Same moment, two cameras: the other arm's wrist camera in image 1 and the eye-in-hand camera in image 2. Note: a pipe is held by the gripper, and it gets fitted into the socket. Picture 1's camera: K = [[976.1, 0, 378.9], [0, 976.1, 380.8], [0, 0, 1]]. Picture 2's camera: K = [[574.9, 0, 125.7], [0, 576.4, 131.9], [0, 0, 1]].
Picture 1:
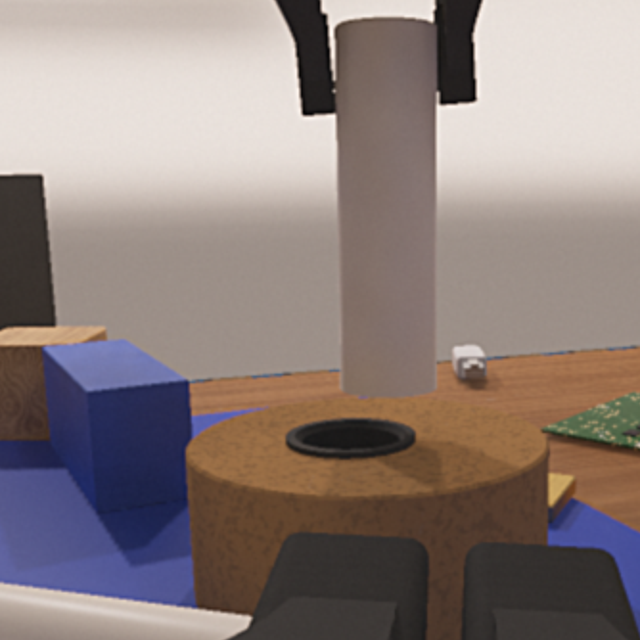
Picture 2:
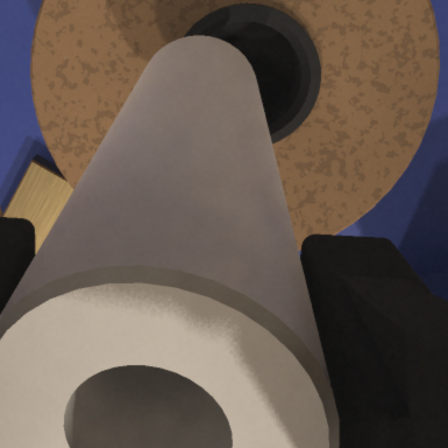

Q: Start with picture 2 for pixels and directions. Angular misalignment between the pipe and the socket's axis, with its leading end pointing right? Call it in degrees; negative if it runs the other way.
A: 0.5

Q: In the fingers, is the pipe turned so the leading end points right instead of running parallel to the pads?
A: Yes

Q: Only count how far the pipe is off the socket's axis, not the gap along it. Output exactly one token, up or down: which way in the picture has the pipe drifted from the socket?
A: down

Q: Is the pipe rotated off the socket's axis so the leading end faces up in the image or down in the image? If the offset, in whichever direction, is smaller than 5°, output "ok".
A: ok

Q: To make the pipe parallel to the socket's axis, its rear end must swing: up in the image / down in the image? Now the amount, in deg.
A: Up, 1.1°
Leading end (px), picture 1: (388,387)
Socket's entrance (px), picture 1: (350,433)
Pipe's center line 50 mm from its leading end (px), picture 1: (387,215)
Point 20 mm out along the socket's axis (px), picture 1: (349,367)
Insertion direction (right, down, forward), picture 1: [0.02, 0.98, 0.21]
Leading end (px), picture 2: (198,94)
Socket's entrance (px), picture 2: (244,79)
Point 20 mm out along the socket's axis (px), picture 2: (248,98)
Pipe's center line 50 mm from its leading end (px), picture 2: (186,173)
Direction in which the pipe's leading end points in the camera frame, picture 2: [0.16, -0.32, 0.94]
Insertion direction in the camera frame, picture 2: [0.15, -0.30, 0.94]
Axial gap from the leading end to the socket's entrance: 0.013 m
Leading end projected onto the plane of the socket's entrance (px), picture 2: (199,82)
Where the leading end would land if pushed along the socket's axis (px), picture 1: (389,431)
